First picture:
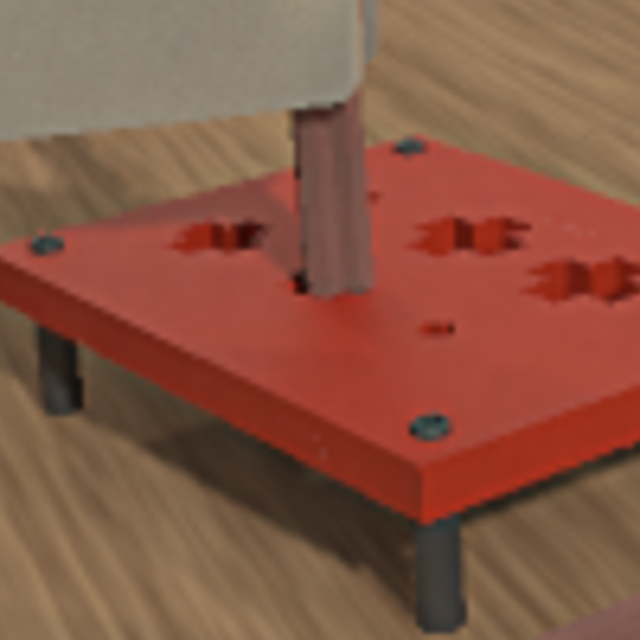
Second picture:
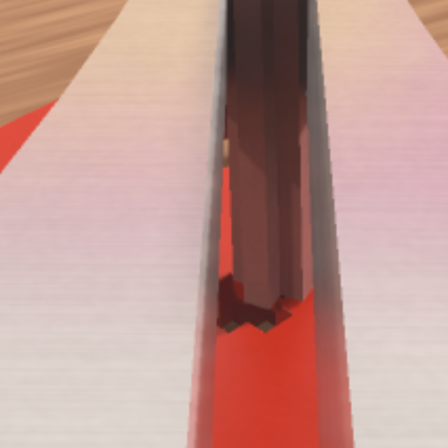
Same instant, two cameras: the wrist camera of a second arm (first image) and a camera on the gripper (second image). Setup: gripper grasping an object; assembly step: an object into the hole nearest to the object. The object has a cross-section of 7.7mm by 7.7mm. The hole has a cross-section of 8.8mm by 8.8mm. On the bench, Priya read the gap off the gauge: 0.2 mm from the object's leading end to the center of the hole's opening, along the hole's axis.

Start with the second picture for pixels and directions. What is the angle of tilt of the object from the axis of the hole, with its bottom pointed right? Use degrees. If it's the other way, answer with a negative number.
1

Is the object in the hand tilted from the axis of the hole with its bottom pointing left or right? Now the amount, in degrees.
Right, 1°
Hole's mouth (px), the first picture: (321, 280)

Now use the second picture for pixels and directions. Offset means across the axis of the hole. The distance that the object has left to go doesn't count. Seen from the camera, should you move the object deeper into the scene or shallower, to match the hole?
Shallower

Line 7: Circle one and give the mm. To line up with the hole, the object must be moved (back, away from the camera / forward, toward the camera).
Forward, toward the camera, 2.5 mm
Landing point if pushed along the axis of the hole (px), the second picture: (273, 285)
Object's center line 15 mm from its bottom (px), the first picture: (329, 160)

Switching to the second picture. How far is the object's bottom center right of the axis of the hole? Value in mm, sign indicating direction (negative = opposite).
2.6

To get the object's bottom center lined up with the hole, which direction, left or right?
Left

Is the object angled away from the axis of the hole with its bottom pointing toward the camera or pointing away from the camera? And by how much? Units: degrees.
Away, 1°

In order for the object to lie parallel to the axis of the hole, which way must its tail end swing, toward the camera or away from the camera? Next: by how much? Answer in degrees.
Away, 1°
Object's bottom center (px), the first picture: (340, 286)
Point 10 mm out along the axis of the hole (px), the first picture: (316, 197)
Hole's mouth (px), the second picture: (247, 302)

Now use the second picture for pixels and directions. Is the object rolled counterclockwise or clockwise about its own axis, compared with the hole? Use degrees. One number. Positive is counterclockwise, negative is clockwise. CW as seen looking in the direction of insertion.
19
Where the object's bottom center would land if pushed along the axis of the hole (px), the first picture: (340, 288)

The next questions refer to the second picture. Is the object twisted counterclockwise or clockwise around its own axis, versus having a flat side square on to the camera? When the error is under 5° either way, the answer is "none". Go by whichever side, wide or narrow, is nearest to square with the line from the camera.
Clockwise
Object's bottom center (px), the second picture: (273, 283)

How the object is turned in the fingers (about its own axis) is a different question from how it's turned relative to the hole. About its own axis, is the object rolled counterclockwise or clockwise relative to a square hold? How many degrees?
Clockwise, 26°
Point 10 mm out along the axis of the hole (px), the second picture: (246, 219)
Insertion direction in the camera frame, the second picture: [0.01, 0.92, 0.40]

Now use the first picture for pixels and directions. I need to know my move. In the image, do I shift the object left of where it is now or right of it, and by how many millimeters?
Left of it, 2.0 mm

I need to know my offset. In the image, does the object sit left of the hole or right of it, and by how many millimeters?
Right of it, 2.0 mm
